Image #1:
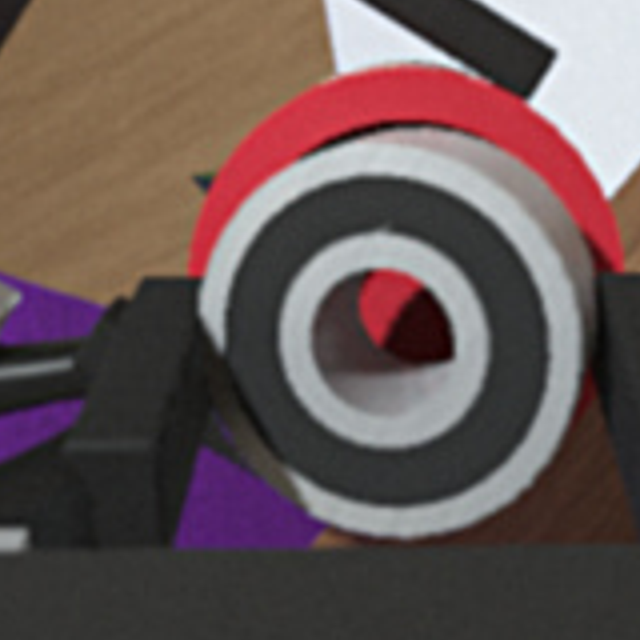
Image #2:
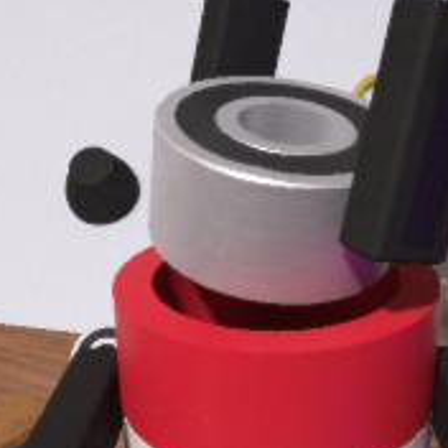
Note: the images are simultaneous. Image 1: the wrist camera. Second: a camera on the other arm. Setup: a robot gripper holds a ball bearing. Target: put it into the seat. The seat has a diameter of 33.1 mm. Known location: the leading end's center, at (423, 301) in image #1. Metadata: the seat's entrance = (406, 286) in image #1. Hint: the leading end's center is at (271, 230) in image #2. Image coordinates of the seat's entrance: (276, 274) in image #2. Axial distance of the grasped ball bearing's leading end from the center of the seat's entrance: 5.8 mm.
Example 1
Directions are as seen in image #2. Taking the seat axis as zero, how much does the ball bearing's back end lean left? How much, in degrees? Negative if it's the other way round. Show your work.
Leading end at (271, 230)
10 mm back along its center line: (281, 163)
If it were straight, that would be at (270, 157)
The difference has a component of 10.2 px right
At about 7.81 px/mm, that's 10.2 / 7.81 = 1.3 mm
Its back end leans asin(1.3 / 10) = 7° that way, so its leading end points left
So: -7
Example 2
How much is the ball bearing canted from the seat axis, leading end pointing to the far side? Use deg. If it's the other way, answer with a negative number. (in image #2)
+11
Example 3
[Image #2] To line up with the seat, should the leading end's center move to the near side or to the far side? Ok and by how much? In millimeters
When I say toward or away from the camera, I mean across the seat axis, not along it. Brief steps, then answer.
Leading end at (271, 230), seat at (276, 274)
Gap along the axis ≈ 5.8 mm
Pushed straight in, it lands at (271, 270)
Its miss has a component of 4.1 px to the far side
Scale that way ≈ 2.88 px/mm
Offset = 4.1 / 2.88 = 1.4 mm
So: near side, 1.4 mm
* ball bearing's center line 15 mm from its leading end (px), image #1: (383, 340)
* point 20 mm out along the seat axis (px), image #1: (407, 335)
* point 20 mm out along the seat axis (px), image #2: (275, 127)
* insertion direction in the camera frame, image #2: [0.01, 0.95, 0.33]
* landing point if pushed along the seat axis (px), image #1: (422, 289)
